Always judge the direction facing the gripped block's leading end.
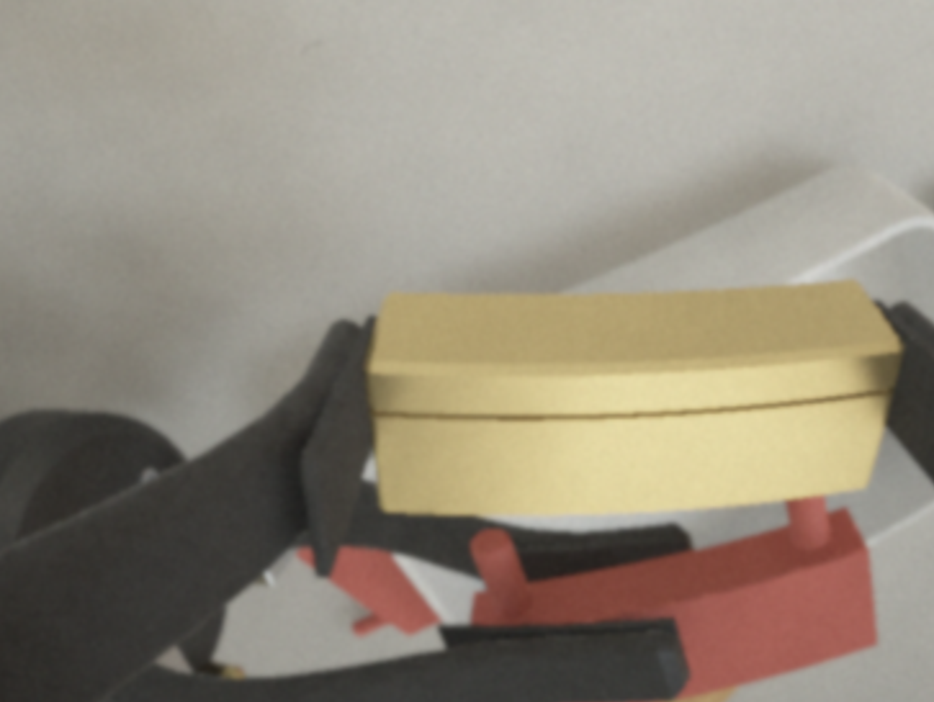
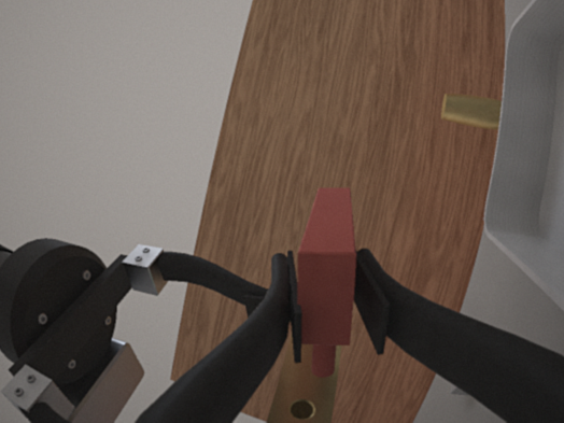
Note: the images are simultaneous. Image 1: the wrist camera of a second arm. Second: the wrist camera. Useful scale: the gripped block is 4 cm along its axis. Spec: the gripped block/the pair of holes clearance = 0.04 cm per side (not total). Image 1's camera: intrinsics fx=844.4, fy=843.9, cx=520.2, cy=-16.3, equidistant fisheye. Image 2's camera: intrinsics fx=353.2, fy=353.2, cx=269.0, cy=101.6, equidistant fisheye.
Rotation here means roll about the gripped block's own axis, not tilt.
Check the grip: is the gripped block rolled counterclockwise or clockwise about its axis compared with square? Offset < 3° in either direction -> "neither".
counterclockwise

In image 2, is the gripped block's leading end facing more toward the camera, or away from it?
away

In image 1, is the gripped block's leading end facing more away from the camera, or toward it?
toward
